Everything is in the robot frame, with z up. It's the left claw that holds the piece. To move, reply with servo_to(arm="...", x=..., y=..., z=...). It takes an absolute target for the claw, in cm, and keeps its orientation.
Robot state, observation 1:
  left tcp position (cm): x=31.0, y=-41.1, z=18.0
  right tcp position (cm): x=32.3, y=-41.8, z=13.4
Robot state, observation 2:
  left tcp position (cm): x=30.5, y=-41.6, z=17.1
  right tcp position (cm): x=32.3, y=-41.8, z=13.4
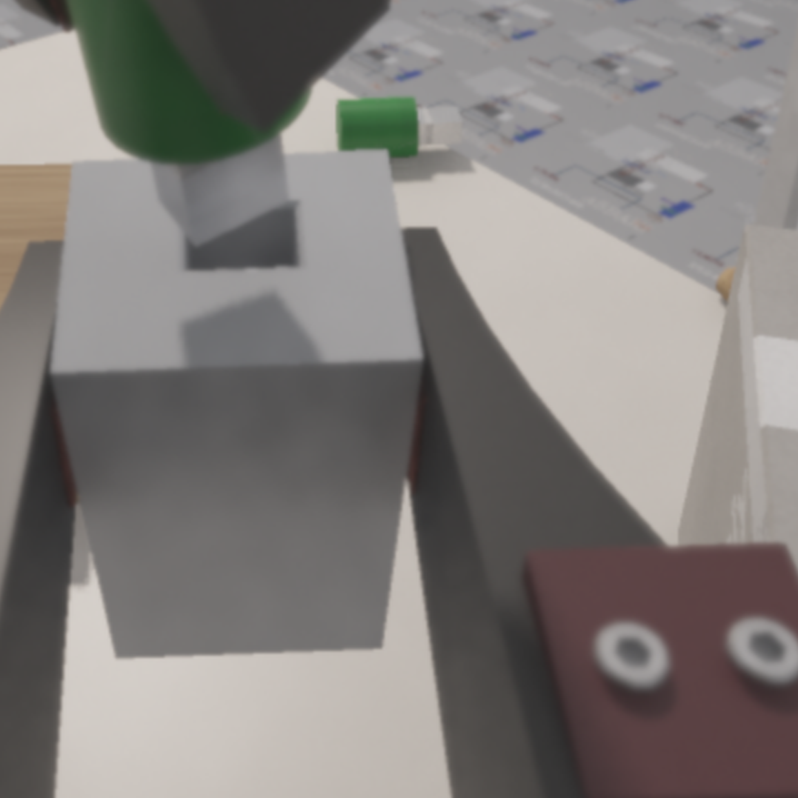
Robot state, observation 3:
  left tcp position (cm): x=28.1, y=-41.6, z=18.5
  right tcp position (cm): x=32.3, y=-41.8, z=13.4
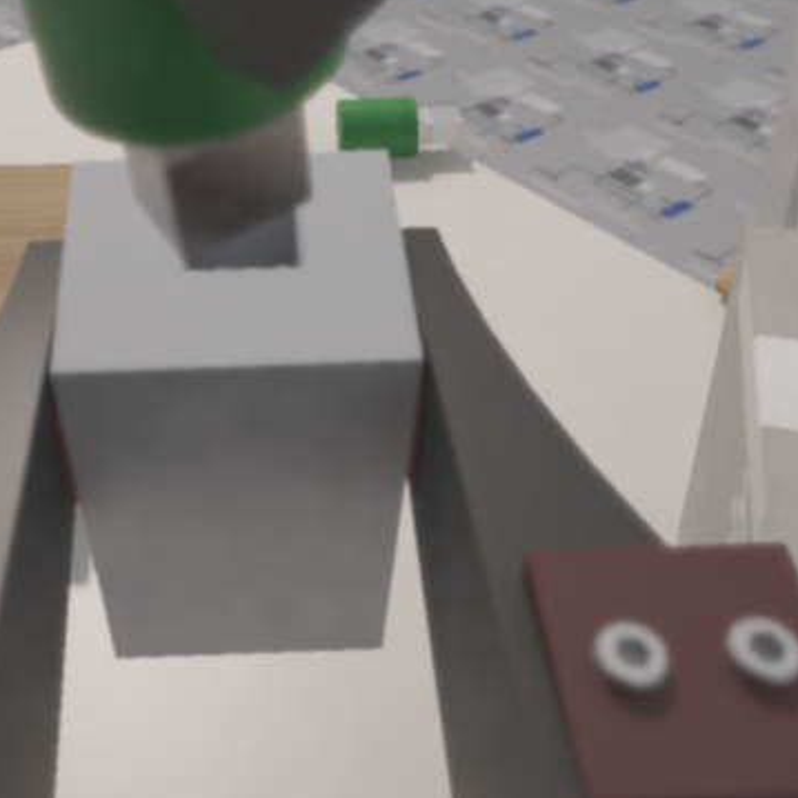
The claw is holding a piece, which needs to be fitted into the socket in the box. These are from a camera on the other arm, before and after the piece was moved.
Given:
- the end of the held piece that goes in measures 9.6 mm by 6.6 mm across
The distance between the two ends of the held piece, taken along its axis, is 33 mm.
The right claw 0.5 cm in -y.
servo_to(arm="right", x=32.3, y=-42.3, z=13.4)

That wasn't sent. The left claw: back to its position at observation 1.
servo_to(arm="left", x=31.0, y=-41.1, z=18.0)
